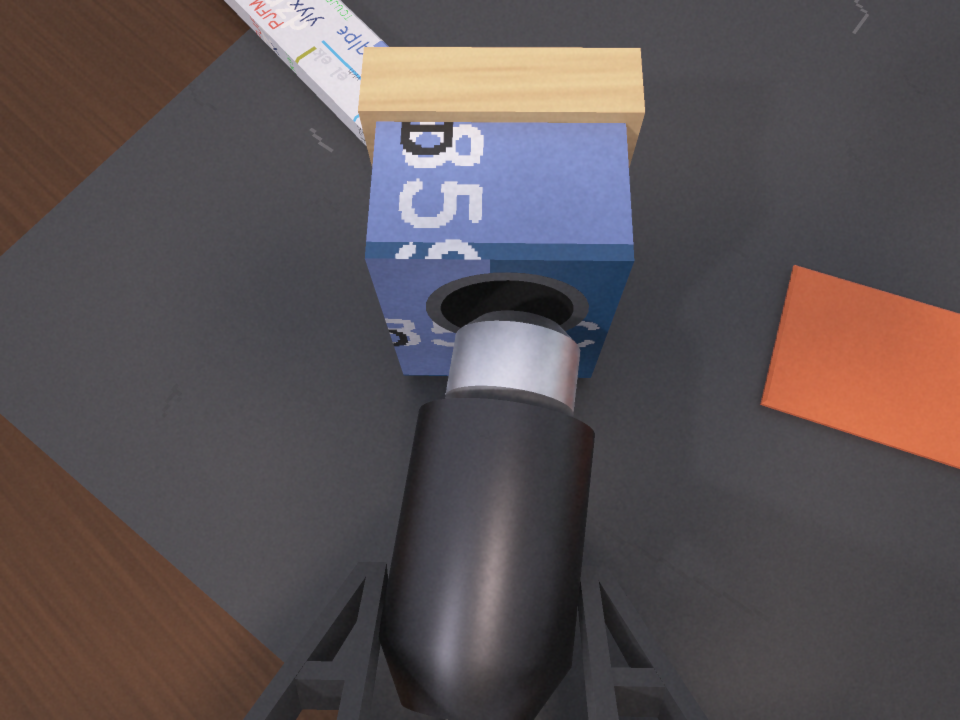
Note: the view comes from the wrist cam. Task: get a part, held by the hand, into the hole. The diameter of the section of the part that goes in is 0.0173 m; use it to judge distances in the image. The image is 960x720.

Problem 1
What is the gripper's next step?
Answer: Tilt the part's back end 7° to the right, pivoting on its leading end. Shift the part 2 mm to the left and 4 mm toward the viewer. Then slide it straight in.
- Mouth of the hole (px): (506, 310)
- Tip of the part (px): (519, 328)
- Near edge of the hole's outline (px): (506, 279)
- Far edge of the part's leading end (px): (519, 343)
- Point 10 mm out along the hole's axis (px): (506, 380)
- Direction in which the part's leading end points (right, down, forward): [0.15, -0.94, 0.32]

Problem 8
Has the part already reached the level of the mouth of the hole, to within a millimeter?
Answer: Yes
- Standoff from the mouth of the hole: 1 mm
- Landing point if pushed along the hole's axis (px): (519, 322)
